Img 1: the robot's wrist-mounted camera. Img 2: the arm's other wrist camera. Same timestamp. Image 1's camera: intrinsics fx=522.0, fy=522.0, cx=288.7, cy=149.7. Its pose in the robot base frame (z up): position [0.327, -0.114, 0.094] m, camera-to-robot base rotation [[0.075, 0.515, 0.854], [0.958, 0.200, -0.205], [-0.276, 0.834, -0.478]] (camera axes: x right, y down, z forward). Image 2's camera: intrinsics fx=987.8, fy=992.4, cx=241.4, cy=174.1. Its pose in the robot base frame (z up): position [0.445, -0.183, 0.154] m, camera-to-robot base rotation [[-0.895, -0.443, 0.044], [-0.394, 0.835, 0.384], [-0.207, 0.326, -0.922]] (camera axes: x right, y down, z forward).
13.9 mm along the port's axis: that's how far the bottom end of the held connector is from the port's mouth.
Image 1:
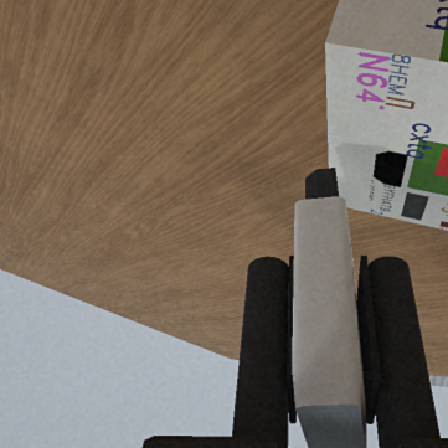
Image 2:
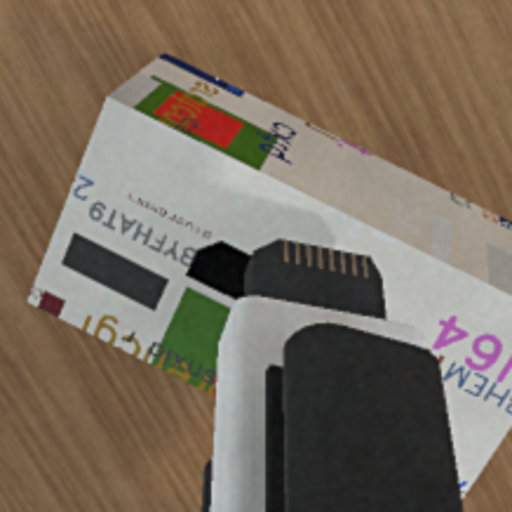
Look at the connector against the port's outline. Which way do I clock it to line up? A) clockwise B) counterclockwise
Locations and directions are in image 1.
A
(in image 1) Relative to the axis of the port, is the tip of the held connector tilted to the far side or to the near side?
Far side
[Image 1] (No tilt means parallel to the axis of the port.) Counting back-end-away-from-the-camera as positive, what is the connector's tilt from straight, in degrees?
-20 degrees
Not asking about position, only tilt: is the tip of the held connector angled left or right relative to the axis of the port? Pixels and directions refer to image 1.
Left
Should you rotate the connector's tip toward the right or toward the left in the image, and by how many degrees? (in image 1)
Toward the right, 14°
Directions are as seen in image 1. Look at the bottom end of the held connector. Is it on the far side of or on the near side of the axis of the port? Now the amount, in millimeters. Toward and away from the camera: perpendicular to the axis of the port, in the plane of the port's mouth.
Near side, 5.5 mm
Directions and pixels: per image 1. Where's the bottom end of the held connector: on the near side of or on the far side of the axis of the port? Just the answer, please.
Near side
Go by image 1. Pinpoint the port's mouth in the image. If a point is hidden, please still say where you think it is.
(389, 168)
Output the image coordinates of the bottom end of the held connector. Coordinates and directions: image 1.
(323, 193)
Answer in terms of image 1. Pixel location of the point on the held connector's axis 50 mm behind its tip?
(332, 417)
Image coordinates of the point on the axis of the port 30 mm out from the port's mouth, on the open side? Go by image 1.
(364, 282)
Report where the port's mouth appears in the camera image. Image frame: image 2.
(248, 280)
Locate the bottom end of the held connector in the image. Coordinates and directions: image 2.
(316, 265)
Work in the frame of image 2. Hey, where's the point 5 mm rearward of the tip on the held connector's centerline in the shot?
(318, 296)
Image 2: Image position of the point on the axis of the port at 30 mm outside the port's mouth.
(196, 392)
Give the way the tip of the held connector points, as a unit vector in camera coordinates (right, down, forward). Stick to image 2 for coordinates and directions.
[0.02, -0.66, 0.75]
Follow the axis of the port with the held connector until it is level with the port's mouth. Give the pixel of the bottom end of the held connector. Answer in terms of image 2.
(330, 224)
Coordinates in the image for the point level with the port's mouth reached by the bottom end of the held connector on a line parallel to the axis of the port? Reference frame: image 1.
(337, 144)
